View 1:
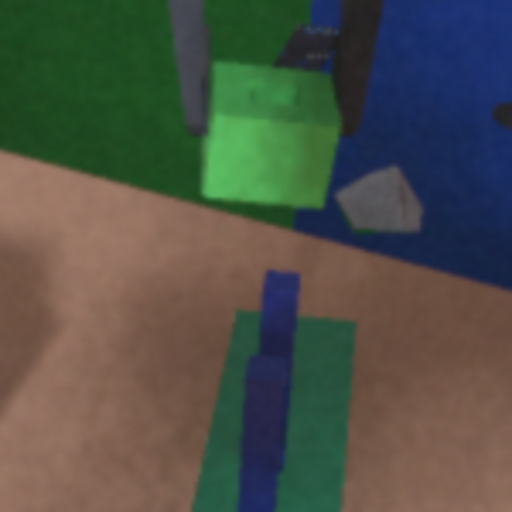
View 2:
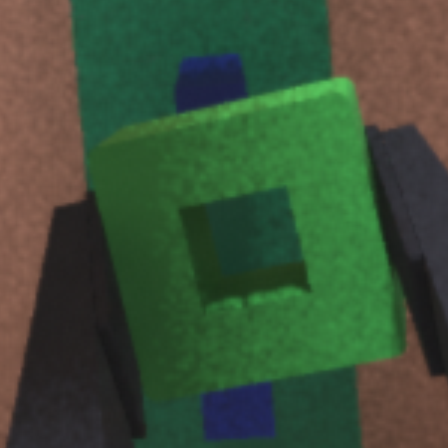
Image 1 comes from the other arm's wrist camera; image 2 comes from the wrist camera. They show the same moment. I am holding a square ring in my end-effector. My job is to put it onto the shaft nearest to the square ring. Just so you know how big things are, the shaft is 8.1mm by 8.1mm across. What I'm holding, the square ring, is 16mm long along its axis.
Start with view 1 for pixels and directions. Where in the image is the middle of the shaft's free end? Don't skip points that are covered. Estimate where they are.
(266, 367)

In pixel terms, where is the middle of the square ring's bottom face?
(261, 173)

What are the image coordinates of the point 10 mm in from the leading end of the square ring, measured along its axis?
(269, 123)

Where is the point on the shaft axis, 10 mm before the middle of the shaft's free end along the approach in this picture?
(269, 327)

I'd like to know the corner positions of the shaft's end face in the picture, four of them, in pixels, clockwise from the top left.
(249, 354), (288, 358), (284, 382), (244, 377)

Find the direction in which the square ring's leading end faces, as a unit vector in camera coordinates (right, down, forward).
[-0.10, 0.75, 0.66]

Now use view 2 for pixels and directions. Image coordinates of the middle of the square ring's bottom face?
(259, 218)

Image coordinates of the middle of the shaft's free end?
(213, 120)

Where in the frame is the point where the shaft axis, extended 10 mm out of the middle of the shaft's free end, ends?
(213, 130)

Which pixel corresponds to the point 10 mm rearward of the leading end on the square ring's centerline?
(250, 238)

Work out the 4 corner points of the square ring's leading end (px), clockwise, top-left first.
(114, 128), (351, 74), (407, 311), (170, 357)

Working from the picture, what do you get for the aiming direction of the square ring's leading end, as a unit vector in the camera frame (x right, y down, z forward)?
[0.22, -0.10, 0.97]

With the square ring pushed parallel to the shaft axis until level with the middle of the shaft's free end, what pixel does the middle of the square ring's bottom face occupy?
(249, 162)

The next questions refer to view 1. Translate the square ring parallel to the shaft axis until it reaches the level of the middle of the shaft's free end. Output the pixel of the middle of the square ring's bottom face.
(251, 351)

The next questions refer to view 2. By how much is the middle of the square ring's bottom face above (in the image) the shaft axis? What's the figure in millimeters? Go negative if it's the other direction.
-5

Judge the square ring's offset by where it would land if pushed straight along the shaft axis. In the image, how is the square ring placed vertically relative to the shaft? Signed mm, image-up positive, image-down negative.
-5 mm

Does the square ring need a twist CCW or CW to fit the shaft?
It needs a 9° twist CW.

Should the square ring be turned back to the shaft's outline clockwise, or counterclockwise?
clockwise

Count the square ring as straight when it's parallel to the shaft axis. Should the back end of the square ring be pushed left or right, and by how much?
Right, 6°

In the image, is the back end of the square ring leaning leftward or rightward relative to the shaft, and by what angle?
Leftward, 6°

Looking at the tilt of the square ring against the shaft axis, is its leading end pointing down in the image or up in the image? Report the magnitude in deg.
0 degrees

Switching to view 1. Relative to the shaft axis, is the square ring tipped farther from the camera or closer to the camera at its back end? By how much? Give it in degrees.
1 degree closer

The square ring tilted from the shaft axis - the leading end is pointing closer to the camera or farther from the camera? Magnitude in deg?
1 degree farther

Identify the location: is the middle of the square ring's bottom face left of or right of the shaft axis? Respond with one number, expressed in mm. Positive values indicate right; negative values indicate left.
-3

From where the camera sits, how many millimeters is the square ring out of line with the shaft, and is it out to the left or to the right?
3 mm, to the left
